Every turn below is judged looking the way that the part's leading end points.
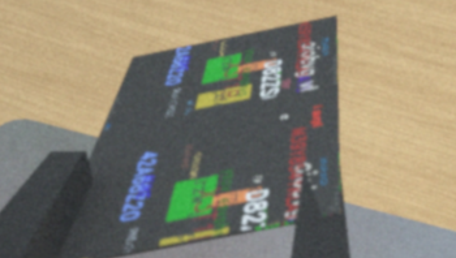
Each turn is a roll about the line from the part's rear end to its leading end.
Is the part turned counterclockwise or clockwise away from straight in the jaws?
Counterclockwise
